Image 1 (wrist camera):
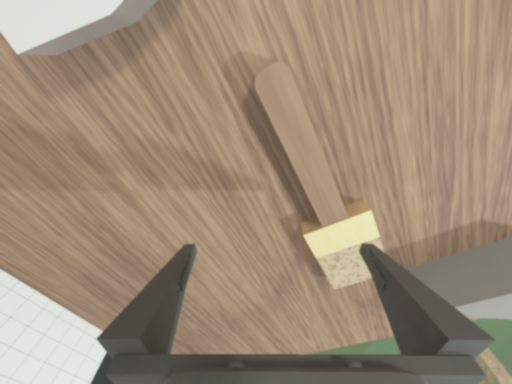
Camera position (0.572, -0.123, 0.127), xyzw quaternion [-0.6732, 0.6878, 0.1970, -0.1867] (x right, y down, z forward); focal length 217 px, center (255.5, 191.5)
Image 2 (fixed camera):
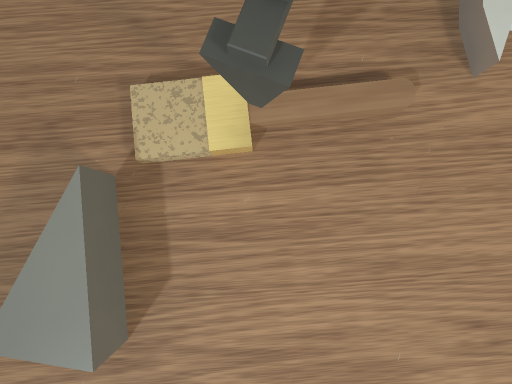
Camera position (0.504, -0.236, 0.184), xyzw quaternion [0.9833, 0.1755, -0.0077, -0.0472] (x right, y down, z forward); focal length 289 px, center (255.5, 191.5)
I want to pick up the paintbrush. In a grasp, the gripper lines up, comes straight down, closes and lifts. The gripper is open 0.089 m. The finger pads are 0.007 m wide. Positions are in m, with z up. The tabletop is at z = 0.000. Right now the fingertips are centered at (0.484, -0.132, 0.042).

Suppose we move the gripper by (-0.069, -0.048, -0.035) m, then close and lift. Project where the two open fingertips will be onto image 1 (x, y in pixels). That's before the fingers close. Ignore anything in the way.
(276, 274) and (382, 274)

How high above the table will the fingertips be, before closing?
0.007 m

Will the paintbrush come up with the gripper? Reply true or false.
false
